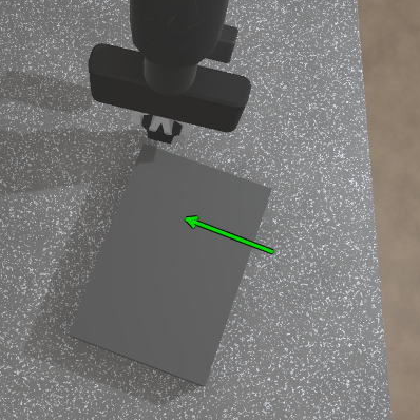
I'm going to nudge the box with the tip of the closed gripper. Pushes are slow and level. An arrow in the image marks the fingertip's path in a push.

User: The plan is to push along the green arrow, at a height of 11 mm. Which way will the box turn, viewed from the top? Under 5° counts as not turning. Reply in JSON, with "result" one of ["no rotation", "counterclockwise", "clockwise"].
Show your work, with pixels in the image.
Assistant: The push goes from (272, 251) to (187, 219).
In the image, it goes mostly left.
The center of mass is at (171, 262).
The push's line passes above the center of mass.
Pushing left, above the center of mass, turns it counterclockwise.
Answer: {"result": "counterclockwise"}
